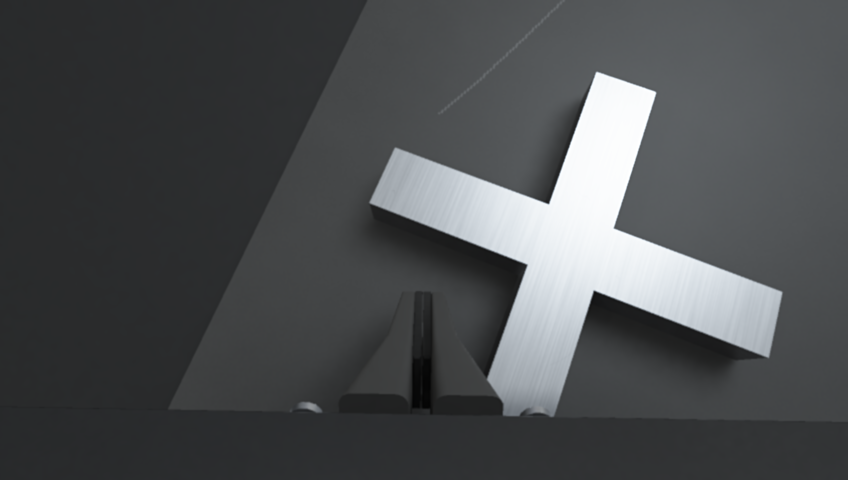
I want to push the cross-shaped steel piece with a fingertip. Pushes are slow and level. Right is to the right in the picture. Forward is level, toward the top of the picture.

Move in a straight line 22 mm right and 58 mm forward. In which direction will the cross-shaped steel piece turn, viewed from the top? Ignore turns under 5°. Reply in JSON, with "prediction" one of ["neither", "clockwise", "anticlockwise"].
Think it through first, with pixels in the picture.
The push goes from (422, 314) to (498, 115).
In the picture, it goes mostly up.
The center of mass is at (563, 252).
The push's line passes left of the center of mass.
Pushing up, left of the center of mass, turns it clockwise.
Answer: {"prediction": "clockwise"}
